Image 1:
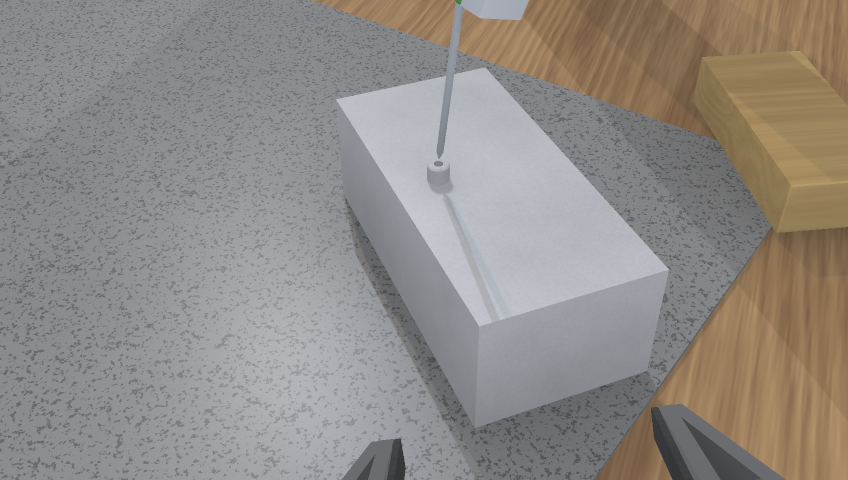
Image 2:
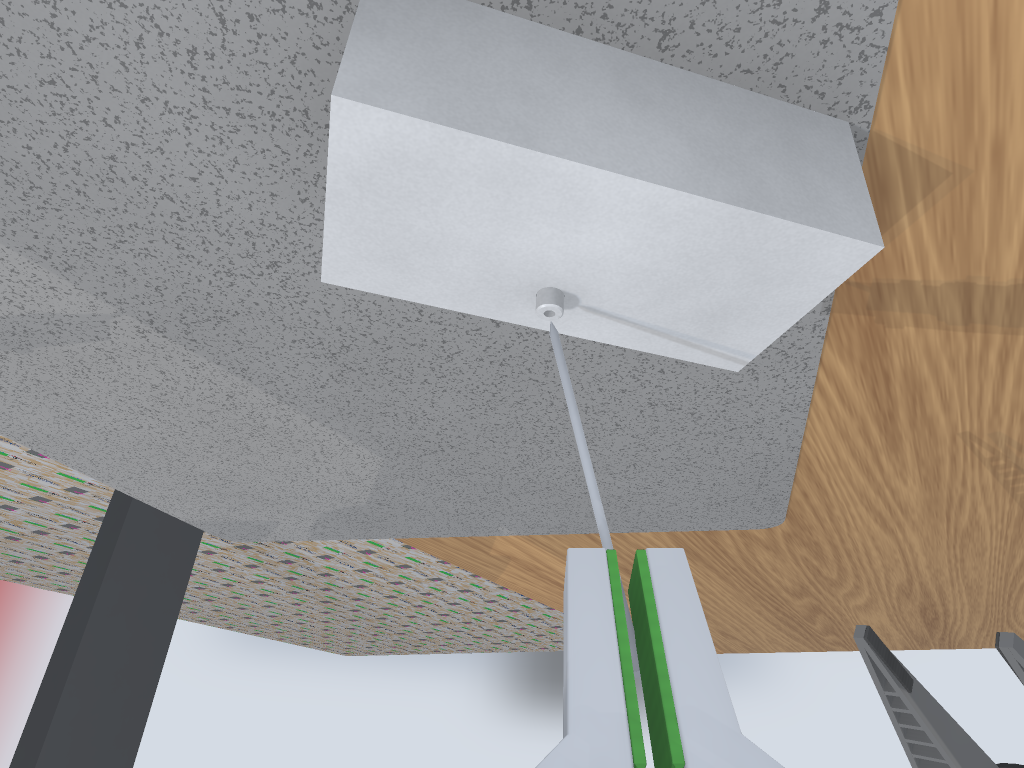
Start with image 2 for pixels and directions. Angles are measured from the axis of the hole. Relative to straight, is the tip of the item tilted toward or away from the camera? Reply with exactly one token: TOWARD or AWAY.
TOWARD
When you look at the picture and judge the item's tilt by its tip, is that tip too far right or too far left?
The tip is too far left.
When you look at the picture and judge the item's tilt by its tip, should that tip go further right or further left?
The tip should go further right.
